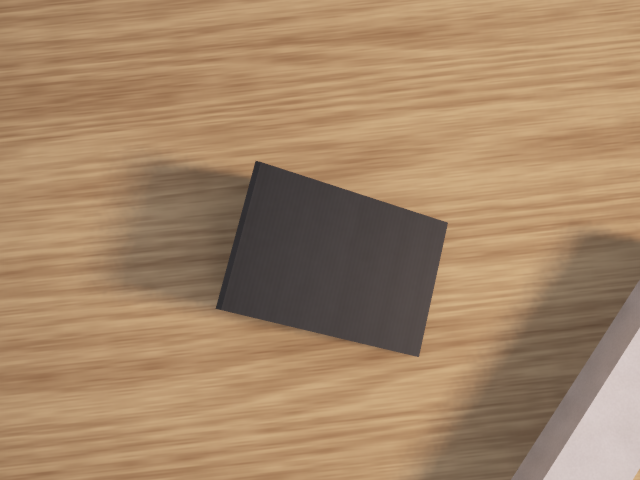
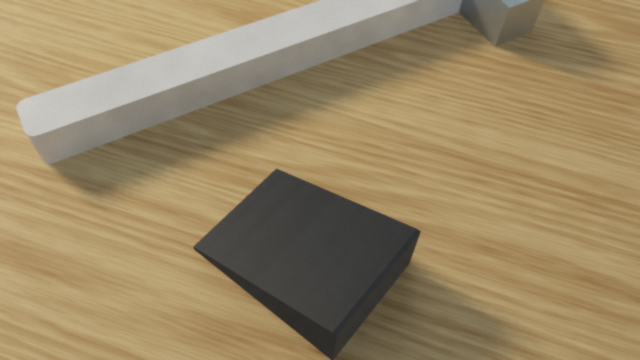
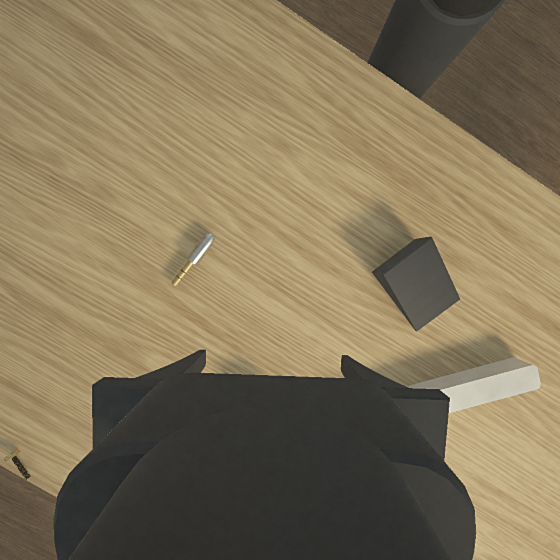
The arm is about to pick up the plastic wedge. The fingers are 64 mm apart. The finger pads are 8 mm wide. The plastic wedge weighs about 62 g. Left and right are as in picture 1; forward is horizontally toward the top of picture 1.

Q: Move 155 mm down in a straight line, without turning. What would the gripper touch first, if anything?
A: The table
